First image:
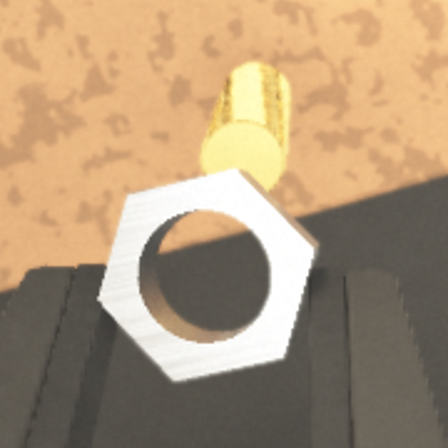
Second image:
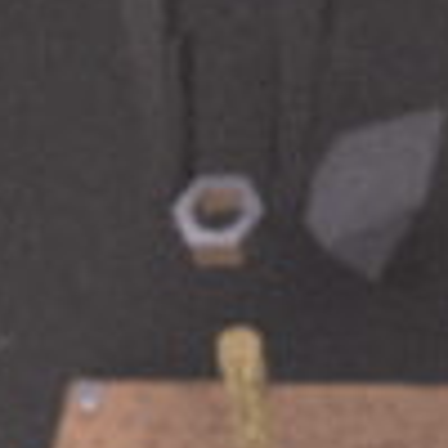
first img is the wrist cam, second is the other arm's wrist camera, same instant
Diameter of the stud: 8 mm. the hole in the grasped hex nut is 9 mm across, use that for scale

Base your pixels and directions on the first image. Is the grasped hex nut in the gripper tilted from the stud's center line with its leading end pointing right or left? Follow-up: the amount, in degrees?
right, 7 degrees
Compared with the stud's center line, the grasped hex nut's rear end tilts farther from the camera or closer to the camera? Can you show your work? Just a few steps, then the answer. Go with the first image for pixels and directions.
Leading end at [218, 269]
10 mm back along its center line: [197, 280]
If it were straight, that would be at [207, 321]
The difference has a component of 35.9 px closer to the camera
At about 14.51 px/mm, that's 35.9 / 14.51 = 2.5 mm
Its rear end leans asin(2.5 / 10) = 14° that way, so its leading end points farther from the camera
Answer: closer
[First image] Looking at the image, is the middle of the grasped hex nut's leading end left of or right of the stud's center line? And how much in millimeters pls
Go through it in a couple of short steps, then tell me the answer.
Leading end at [218, 269], stud at [242, 161]
Gap along the axis ≈ 27.7 mm
Pushed straight on, it lands at [239, 169]
Its miss has a component of 1.7 px left
Scale that way ≈ 10.93 px/mm
Offset = 1.7 / 10.93 = 0.2 mm
Answer: left, 0.2 mm
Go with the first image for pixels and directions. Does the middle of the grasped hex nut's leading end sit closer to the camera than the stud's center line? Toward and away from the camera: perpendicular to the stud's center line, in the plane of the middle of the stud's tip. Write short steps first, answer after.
The first image: leading end at [218, 269], stud at [242, 161]
The second image: leading end at [224, 230], stud at [238, 343]
Let g be the gap along the axis, d the offset away from the first image's camera, and s the offset to the right in the first image
s ≈ -0.2 mm
In the first image it looks 8.0 mm out along the axis: 0.26 g + 0.97 d = 8.0
In the second image it looks 18.9 mm out along the axis: 0.67 g + 0.56 d + 0.49 s = 18.9
Solving: g = 27.7 mm, d = 0.8 mm
Answer: no
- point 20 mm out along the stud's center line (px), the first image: [229, 226]
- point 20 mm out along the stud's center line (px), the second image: [225, 266]
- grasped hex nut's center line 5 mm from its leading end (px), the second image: [219, 214]
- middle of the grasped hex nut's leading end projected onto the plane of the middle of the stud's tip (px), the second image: [241, 340]
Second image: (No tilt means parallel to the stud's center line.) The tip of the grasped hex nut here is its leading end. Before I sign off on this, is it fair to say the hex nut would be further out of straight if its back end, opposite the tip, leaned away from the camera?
No
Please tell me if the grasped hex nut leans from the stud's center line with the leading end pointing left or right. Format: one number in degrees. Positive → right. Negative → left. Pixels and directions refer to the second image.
+4
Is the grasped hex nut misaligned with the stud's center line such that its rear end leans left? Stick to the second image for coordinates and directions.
yes
